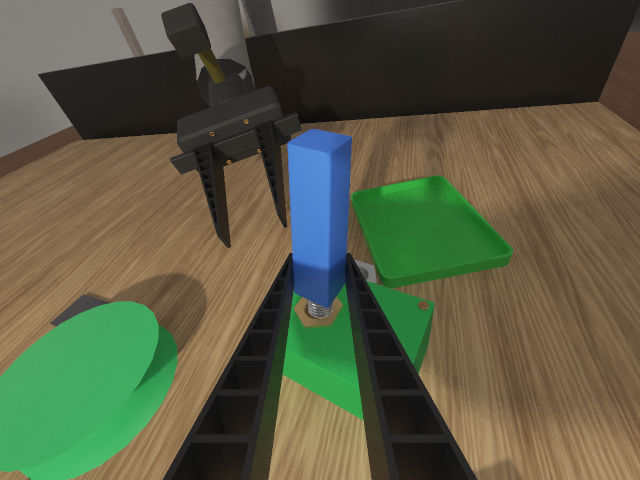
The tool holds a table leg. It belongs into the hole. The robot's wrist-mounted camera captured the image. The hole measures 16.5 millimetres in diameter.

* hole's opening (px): [317, 306]
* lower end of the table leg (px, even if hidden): [320, 308]
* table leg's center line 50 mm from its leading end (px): [320, 248]
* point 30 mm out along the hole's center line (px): [309, 274]
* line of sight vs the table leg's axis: 37°
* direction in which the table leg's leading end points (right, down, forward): [0.00, 0.77, 0.64]
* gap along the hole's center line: 1.3 mm
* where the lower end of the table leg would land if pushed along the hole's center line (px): [320, 309]

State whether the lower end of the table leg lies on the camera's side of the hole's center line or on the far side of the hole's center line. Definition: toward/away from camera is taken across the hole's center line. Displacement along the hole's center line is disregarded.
camera's side
